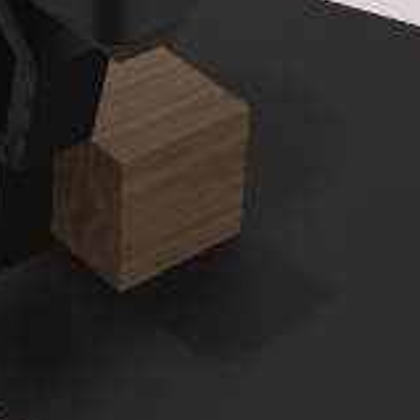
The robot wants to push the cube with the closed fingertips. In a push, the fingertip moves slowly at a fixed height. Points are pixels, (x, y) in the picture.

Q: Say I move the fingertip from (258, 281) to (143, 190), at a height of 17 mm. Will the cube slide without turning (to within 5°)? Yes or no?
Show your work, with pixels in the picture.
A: In the picture, it goes mostly left.
The center of mass is at (134, 161). Projected to the push's height, it's at (134, 179).
The push's line passes through the center of mass.
Pushing left, through the center of mass, slides it with almost no turn.
Answer: Yes
